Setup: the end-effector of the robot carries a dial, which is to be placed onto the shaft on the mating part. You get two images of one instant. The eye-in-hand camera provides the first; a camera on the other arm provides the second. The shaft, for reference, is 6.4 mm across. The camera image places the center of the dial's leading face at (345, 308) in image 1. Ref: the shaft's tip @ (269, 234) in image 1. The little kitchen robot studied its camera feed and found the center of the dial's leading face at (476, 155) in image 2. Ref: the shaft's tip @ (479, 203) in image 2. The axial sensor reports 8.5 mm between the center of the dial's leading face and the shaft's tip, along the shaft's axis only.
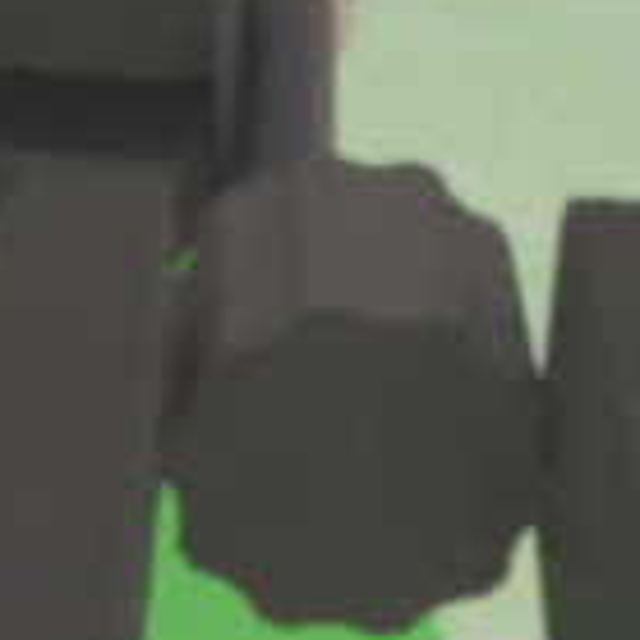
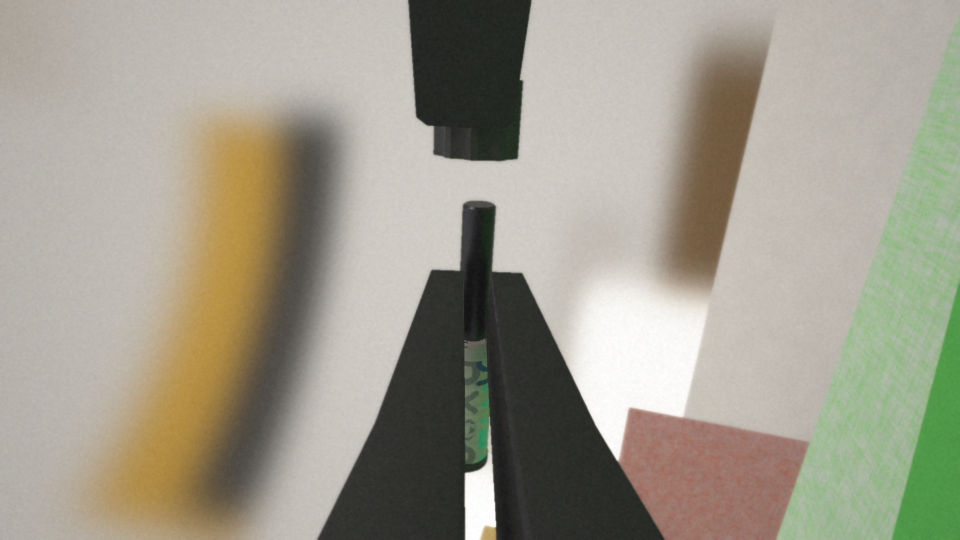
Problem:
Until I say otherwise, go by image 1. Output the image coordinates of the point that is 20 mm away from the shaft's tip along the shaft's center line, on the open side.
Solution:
(258, 461)
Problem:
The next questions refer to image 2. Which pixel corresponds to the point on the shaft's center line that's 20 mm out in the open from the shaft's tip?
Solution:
(485, 93)
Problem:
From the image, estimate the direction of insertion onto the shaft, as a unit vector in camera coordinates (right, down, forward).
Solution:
[-0.05, 0.94, 0.35]
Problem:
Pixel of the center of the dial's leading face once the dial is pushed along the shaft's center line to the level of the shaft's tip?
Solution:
(474, 199)
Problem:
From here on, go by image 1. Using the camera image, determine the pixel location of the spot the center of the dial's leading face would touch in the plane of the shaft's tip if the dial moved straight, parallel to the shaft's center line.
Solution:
(344, 221)
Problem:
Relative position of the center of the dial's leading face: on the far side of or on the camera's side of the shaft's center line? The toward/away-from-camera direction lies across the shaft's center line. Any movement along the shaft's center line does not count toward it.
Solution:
camera's side
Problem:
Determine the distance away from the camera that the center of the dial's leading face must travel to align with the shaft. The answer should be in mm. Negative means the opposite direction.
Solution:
0.8
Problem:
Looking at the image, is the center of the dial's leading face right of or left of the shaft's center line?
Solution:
right
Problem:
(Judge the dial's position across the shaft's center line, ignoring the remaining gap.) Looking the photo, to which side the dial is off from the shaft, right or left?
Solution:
Right
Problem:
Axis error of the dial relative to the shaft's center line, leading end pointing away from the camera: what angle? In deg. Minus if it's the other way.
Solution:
0
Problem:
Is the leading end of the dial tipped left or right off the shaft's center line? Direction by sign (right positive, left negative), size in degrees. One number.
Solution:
-2
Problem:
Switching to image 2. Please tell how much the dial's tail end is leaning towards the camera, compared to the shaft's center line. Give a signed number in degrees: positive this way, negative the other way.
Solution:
-2
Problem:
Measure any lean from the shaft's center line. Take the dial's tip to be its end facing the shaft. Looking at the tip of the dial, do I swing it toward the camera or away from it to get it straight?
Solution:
Away
